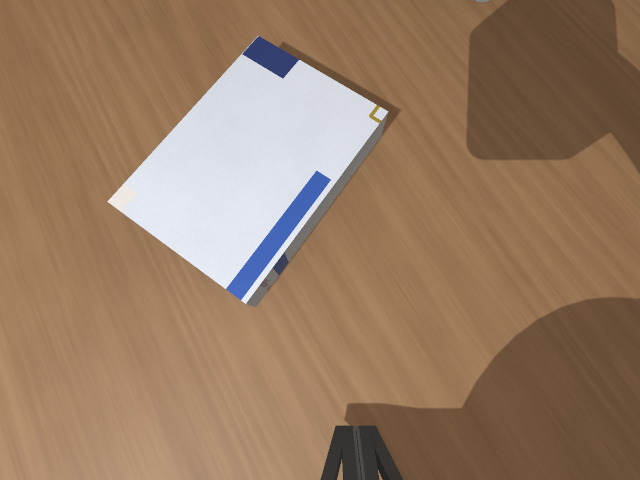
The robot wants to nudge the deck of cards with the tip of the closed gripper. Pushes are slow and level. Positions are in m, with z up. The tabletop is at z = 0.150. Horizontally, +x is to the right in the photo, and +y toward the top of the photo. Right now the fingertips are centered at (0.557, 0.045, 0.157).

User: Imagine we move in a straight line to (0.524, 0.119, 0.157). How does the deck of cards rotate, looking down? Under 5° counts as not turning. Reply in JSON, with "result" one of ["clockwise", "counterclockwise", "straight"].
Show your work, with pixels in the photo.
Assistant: The push goes from (355, 431) to (259, 201).
In the photo, it goes mostly up.
The center of mass is at (257, 166).
The push's line passes left of the center of mass.
Pushing up, left of the center of mass, turns it clockwise.
Answer: {"result": "clockwise"}
